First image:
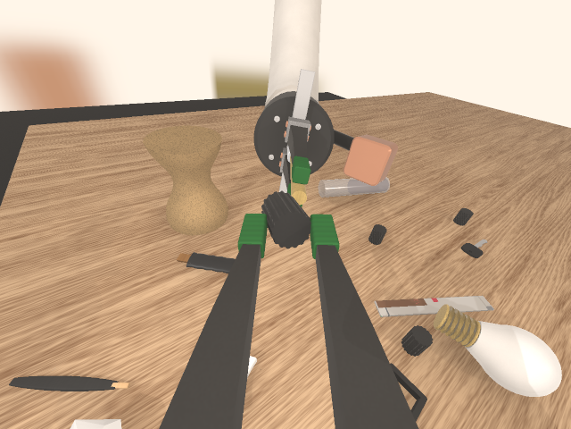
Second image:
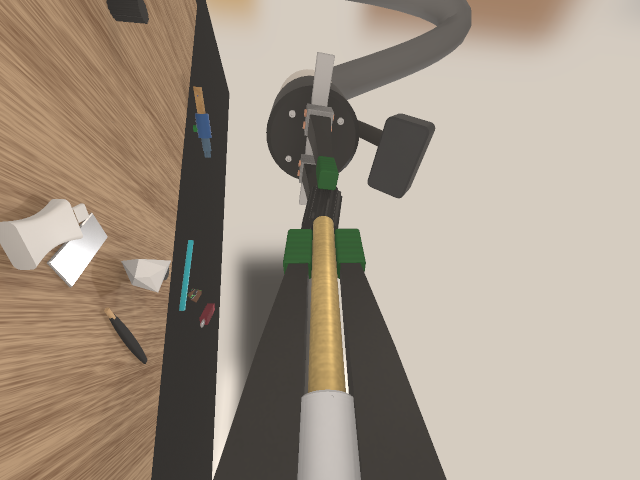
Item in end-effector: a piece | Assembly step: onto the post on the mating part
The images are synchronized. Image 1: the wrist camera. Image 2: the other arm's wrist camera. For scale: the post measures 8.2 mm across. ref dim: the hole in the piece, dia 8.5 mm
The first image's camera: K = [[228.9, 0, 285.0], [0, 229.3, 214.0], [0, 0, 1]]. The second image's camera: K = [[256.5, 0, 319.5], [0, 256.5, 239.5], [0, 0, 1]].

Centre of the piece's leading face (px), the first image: [278, 207]
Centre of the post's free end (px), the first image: [299, 198]
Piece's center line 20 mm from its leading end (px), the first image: [290, 227]
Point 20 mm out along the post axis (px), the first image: [300, 219]
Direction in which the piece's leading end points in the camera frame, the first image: [-0.26, -0.43, 0.86]
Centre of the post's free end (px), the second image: [323, 224]
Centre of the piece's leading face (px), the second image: [319, 230]
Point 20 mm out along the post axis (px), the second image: [322, 199]
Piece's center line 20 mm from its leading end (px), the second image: [324, 199]
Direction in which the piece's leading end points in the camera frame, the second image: [-0.14, 0.79, -0.59]
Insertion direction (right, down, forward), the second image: [0.00, 0.62, -0.78]
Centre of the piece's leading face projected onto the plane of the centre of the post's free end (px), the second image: [319, 243]
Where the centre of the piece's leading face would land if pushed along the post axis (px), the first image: [279, 198]

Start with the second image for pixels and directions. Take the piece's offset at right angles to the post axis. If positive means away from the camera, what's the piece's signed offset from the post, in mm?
+10.0 mm

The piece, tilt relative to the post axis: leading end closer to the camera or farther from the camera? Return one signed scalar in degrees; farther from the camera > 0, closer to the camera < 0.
15

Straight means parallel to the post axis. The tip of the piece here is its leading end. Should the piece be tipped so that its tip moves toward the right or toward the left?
Its tip should move toward the right.

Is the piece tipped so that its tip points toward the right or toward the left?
Its tip points toward the left.

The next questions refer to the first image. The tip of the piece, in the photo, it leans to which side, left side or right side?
left

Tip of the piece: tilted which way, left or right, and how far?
16° to the left

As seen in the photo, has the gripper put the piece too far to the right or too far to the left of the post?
It has put it too far to the left.

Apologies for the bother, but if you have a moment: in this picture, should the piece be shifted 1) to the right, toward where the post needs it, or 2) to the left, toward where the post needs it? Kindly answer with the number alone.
1
